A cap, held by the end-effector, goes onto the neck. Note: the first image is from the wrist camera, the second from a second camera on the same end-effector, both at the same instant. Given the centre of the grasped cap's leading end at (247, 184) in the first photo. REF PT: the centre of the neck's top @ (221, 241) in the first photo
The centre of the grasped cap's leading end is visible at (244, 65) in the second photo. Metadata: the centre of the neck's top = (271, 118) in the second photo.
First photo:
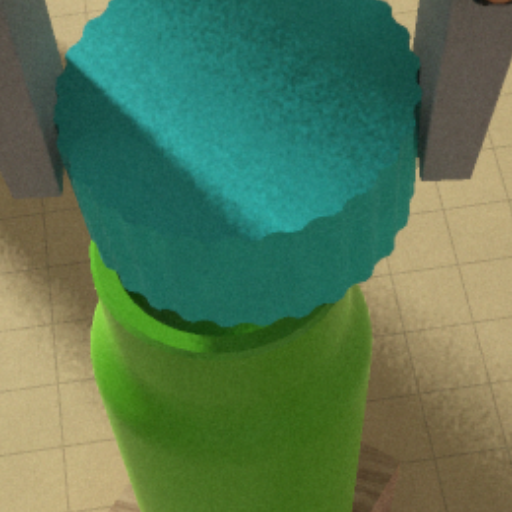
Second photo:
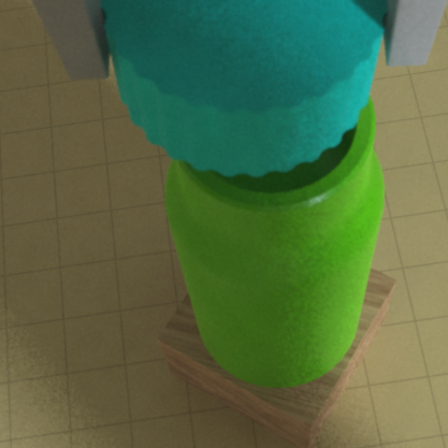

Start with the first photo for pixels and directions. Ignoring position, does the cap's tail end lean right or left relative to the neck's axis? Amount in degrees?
Left, 3°

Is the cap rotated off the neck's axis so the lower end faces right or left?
Right
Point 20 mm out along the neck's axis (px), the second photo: (270, 62)
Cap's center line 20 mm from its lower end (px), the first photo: (235, 96)
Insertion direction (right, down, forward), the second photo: [0.04, 0.38, 0.92]

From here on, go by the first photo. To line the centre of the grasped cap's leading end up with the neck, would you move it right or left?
Left
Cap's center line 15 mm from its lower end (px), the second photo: (244, 16)
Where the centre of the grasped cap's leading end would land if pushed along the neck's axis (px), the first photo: (251, 247)

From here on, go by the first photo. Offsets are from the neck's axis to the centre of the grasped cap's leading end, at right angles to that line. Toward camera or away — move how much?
1.8 mm away from the camera.

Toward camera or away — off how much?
1.8 mm toward the camera.
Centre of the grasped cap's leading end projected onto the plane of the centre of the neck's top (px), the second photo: (248, 113)
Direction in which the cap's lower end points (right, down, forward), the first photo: [0.09, 0.40, 0.91]
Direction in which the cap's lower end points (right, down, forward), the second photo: [0.00, 0.39, 0.92]
